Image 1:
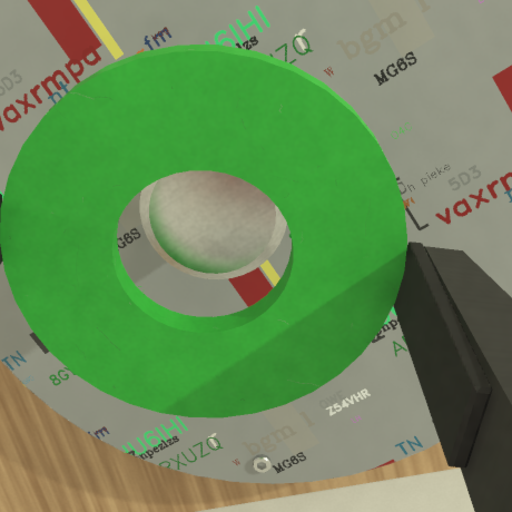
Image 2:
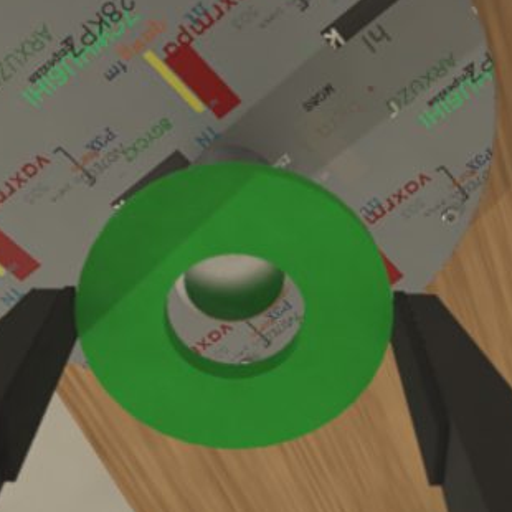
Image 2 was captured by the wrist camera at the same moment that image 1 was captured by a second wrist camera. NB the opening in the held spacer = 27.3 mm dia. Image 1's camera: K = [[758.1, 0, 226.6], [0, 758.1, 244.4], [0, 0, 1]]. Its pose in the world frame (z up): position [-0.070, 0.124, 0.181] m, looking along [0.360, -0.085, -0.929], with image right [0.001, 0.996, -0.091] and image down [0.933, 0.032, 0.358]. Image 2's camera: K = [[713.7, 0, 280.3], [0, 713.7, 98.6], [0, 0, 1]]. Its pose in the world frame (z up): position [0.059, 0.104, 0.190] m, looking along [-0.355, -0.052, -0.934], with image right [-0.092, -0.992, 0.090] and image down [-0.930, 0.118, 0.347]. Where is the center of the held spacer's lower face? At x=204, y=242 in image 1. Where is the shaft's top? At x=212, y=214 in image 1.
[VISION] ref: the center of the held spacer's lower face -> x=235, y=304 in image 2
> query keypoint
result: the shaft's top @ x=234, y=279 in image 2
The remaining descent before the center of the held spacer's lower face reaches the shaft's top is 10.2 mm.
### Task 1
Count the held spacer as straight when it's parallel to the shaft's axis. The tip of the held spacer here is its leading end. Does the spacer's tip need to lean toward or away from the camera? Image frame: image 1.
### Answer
It needs to lean away from the camera.
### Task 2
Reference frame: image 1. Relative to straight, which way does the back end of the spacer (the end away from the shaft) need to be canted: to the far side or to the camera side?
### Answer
Camera side
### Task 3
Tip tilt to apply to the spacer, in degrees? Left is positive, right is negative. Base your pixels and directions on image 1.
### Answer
-5.1°
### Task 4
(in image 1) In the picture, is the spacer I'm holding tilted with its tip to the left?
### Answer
Yes
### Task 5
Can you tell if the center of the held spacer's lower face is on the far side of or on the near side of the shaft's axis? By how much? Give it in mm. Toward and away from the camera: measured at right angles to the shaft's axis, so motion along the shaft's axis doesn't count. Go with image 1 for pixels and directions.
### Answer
1 mm to the far side
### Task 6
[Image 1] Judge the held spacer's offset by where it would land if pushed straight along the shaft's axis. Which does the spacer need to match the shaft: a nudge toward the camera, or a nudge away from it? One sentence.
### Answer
It needs a nudge toward the camera.
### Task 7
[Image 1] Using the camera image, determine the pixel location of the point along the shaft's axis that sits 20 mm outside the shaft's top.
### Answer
x=196, y=259
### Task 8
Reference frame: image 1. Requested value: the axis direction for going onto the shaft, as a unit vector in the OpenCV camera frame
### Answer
[0.09, -0.36, 0.93]
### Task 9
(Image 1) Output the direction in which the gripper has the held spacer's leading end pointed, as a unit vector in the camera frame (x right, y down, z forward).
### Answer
[0.02, -0.44, 0.90]
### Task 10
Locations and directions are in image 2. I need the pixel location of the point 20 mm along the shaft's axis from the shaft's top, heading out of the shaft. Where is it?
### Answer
x=237, y=341
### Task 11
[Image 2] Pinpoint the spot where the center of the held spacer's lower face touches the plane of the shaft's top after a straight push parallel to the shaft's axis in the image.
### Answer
x=234, y=275
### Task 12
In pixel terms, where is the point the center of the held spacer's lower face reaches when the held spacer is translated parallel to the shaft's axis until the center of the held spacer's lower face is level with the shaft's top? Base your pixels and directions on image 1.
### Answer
x=211, y=220
